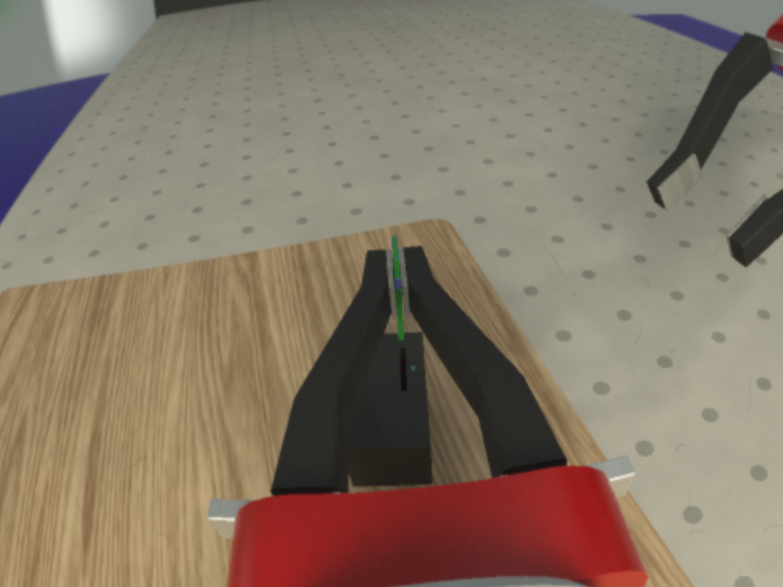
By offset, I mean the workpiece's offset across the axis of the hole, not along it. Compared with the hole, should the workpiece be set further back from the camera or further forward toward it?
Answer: Further forward
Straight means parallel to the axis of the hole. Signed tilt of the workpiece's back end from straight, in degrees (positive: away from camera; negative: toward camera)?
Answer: -4°
